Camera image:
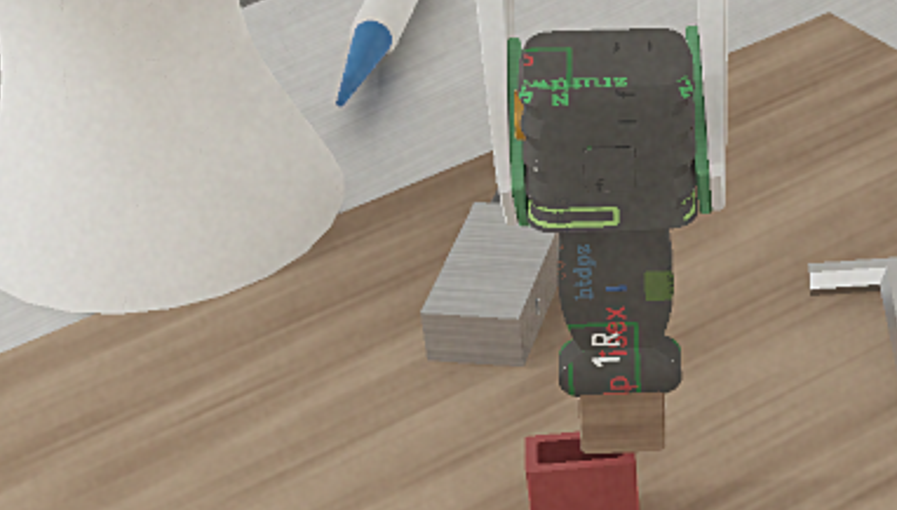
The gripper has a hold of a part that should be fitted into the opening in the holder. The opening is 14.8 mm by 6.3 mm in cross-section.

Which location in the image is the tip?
[623, 441]
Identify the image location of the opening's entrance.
[579, 449]
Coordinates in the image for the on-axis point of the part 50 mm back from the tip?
[612, 202]
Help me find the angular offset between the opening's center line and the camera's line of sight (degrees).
52 degrees
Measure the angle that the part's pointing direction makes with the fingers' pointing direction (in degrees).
68 degrees
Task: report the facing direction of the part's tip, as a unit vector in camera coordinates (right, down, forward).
[-0.02, 0.81, 0.59]
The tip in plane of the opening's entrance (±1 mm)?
Yes
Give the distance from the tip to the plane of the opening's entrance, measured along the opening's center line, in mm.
0 mm
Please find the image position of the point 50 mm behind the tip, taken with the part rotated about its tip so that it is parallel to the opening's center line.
[601, 194]
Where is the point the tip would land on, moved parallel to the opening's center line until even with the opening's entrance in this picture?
[624, 443]
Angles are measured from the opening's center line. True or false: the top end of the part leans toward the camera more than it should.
True
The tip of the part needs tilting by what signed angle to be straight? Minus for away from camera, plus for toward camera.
+3°
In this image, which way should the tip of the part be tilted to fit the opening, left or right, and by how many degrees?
Right, 2 degrees
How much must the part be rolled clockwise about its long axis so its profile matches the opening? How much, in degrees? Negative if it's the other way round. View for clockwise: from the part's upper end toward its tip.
-2
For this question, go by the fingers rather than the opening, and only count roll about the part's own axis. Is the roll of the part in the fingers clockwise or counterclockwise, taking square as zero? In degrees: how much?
0 degrees
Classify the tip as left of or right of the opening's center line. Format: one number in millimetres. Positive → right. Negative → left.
8
